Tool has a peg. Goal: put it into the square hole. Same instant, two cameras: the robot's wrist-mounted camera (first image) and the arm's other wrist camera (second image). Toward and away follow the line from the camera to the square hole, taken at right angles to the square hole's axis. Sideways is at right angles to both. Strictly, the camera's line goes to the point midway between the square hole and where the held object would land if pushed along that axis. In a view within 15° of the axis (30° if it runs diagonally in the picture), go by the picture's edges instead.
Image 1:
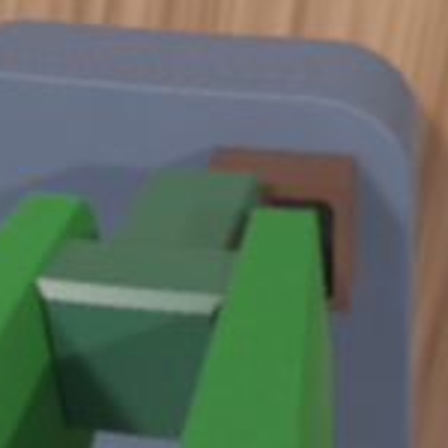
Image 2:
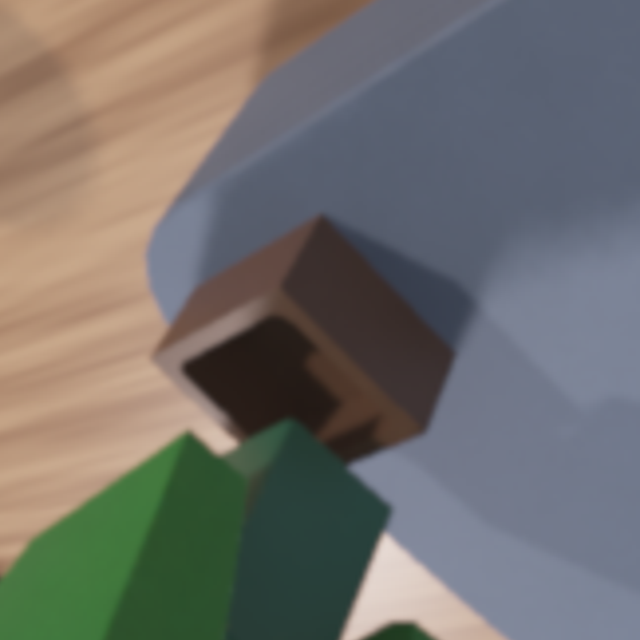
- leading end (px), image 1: (208, 217)
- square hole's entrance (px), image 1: (275, 248)
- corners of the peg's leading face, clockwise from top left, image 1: (151, 166), (257, 172), (264, 265), (162, 259)
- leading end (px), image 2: (299, 486)
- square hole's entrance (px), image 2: (283, 397)
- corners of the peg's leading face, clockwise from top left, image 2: (204, 461), (293, 417), (397, 510), (305, 548)
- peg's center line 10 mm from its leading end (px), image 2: (250, 590)
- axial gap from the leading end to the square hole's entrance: 0.2 cm
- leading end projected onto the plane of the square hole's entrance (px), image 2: (307, 469)
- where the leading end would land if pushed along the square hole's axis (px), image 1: (211, 209)
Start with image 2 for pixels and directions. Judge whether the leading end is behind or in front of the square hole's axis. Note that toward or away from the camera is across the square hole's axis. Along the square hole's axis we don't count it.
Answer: behind
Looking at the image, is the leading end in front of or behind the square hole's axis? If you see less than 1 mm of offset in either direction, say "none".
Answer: behind
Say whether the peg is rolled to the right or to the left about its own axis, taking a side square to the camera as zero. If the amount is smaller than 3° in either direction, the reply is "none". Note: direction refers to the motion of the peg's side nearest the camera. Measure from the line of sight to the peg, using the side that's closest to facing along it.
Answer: right
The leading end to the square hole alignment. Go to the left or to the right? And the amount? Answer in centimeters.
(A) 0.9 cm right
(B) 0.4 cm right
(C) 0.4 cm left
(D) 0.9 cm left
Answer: C
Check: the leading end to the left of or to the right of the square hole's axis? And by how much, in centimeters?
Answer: 0.4 cm right
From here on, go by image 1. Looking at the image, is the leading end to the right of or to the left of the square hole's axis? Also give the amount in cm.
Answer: 0.7 cm left
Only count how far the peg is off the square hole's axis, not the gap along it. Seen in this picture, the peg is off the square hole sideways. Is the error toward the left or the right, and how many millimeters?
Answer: Toward the left, 7 mm
